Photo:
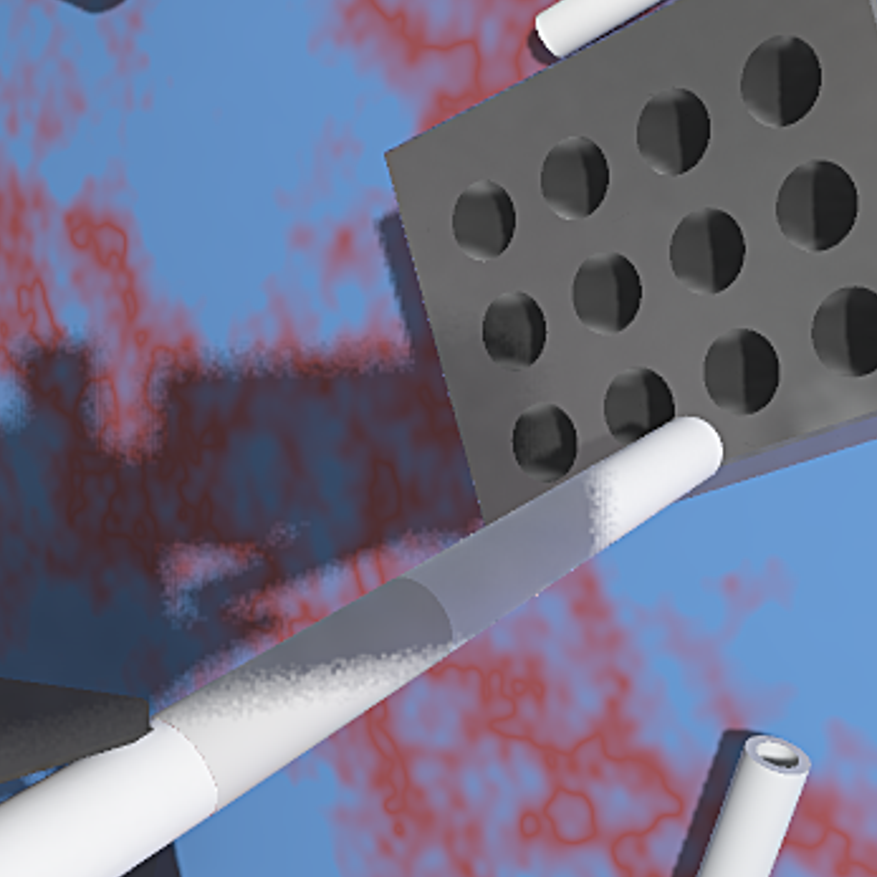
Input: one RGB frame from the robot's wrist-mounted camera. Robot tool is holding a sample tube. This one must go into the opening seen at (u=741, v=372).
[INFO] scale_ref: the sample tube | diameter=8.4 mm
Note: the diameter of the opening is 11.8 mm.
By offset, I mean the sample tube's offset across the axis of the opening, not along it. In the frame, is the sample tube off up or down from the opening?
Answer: down
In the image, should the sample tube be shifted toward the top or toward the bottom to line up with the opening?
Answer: Toward the top
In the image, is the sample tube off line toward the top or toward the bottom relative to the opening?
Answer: Toward the bottom
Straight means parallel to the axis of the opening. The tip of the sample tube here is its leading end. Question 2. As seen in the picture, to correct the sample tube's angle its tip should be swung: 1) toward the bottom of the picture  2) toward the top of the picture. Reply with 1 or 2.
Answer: 1
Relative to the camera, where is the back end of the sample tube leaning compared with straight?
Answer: Away from the camera
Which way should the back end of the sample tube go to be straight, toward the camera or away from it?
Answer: Toward the camera, by 5°.
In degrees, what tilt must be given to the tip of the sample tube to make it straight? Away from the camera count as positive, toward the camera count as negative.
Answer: +5°
